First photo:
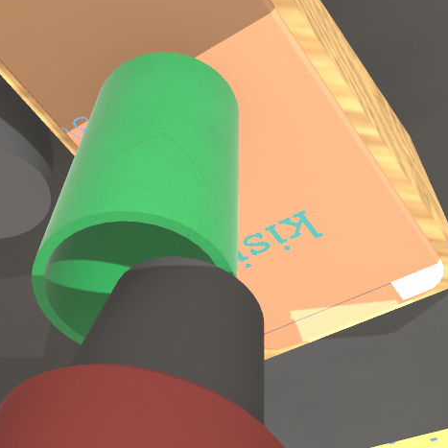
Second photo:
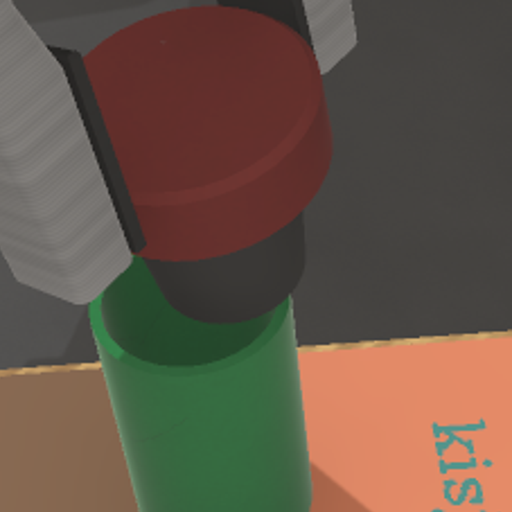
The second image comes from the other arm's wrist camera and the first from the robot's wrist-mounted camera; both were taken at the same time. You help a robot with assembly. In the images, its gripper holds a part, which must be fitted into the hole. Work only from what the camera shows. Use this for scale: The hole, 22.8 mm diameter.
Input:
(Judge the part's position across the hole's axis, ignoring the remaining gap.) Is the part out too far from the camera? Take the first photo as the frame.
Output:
Yes
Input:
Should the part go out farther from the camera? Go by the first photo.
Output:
No
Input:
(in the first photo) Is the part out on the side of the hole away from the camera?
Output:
Yes
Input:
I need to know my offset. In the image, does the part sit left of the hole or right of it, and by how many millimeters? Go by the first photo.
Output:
Right of it, 7.0 mm
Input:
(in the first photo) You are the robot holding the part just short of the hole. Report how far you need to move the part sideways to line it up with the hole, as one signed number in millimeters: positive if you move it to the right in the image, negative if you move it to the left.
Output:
-7.0 mm
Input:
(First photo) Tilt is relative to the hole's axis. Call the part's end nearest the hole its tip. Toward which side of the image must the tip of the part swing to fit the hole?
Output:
Left
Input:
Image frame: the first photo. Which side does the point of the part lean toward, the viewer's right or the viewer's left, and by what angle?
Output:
The viewer's right, 7.6°
